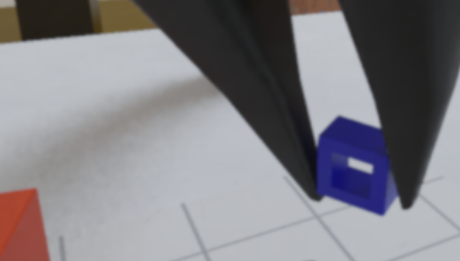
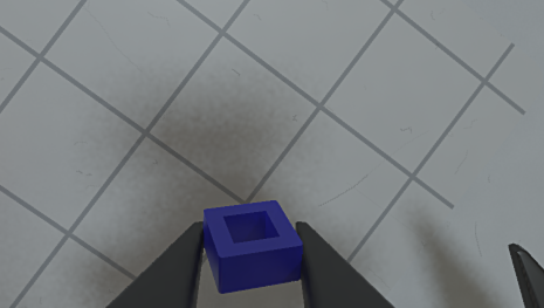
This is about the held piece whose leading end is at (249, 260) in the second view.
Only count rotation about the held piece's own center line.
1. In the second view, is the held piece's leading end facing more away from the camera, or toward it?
away
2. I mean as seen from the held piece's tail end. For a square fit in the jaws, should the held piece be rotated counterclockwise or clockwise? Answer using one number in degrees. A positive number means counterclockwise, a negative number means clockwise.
-16
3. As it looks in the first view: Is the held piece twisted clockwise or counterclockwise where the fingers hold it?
clockwise
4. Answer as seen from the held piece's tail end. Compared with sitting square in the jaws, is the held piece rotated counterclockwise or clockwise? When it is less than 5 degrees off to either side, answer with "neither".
counterclockwise
